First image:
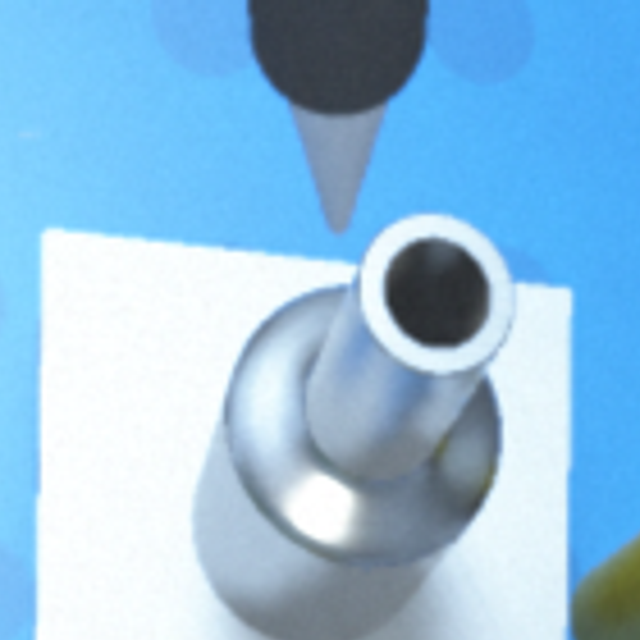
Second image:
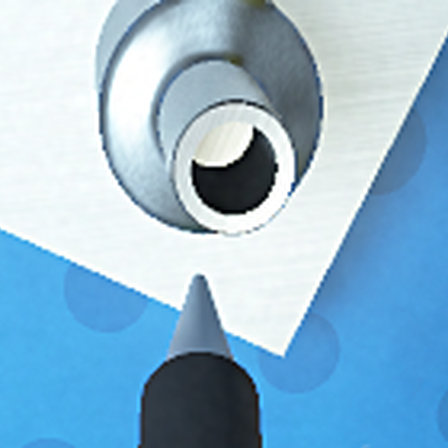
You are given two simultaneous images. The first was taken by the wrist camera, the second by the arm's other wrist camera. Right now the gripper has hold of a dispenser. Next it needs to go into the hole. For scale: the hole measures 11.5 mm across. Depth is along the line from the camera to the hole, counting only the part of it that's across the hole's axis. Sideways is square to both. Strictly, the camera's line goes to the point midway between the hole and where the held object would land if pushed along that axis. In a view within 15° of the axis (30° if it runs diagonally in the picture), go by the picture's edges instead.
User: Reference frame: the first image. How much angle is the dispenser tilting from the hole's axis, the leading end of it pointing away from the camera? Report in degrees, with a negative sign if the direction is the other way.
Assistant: 5

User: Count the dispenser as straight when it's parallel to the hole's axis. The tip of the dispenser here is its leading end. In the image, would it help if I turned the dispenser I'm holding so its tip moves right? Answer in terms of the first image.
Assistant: No

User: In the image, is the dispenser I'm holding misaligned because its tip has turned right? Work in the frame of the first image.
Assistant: Yes

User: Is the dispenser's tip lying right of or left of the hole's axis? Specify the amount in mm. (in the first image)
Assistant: left, 11 mm
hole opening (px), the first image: (437, 293)
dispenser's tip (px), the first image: (338, 223)
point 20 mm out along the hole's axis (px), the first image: (493, 188)
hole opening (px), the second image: (234, 170)
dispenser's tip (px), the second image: (199, 281)
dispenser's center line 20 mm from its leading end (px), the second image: (199, 362)
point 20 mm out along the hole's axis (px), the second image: (251, 210)
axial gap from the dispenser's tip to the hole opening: 11 mm
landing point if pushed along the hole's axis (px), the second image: (192, 257)
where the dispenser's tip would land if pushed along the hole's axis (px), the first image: (317, 277)

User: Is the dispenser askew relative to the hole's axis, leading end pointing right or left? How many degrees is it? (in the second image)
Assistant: right, 8°

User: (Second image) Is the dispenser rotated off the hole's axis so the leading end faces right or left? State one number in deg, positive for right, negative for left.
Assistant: 8

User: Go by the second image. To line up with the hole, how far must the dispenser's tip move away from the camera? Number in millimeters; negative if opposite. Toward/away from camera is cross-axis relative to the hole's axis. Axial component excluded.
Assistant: -8

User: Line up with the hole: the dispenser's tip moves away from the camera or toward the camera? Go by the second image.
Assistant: toward
